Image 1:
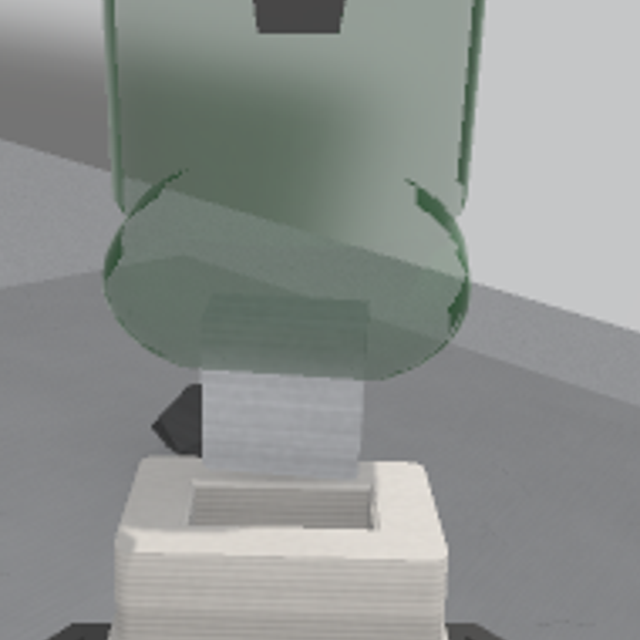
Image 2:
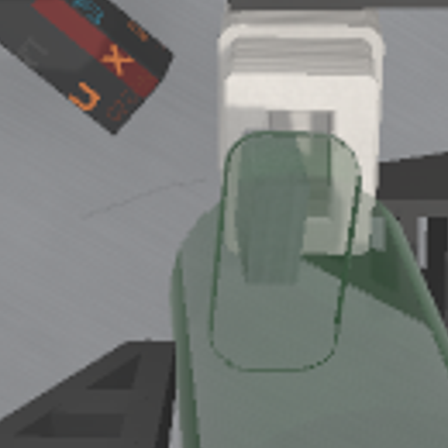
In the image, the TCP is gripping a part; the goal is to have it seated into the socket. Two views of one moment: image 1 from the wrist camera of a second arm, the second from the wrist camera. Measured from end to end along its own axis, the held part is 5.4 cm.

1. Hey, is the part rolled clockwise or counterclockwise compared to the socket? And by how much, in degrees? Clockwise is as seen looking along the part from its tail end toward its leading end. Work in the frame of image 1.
Clockwise, 6°
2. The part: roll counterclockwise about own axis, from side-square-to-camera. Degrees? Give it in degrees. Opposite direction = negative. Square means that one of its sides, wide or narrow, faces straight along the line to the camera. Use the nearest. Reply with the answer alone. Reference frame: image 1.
-6
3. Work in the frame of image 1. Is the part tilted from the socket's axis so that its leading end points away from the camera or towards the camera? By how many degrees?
Away, 9°
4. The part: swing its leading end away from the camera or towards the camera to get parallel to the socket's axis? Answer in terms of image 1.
Towards
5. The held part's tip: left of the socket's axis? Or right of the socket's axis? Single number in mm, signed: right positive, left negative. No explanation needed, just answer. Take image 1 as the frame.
0
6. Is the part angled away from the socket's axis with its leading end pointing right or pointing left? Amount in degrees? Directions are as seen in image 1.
0°
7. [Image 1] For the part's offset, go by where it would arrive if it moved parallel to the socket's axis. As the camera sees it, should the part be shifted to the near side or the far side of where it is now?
the near side
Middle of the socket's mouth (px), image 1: (280, 503)
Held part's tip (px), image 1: (283, 456)
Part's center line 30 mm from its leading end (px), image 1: (290, 85)
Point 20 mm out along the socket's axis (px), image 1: (285, 250)
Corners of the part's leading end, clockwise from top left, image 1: (217, 434), (357, 445), (354, 480), (206, 468)
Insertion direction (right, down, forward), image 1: [-0.01, 0.96, 0.29]
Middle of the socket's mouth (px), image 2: (299, 167)
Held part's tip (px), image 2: (262, 174)
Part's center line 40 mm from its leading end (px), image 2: (322, 412)
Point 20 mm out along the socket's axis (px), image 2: (299, 265)
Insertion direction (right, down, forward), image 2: [0.01, -0.41, 0.91]
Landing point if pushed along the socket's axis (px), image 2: (262, 165)
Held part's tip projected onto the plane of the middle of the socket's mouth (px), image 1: (282, 480)
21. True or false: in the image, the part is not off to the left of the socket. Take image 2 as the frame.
False
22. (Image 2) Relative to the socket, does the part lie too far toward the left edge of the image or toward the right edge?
It lies too far toward the left edge.
